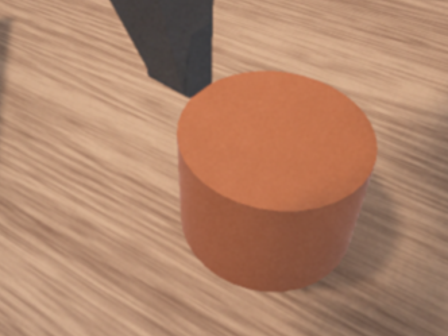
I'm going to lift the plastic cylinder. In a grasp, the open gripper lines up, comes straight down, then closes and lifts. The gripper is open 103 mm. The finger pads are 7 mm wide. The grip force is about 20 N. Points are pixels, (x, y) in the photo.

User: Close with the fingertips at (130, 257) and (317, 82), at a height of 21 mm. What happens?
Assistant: It's held firmly, and lifts cleanly.
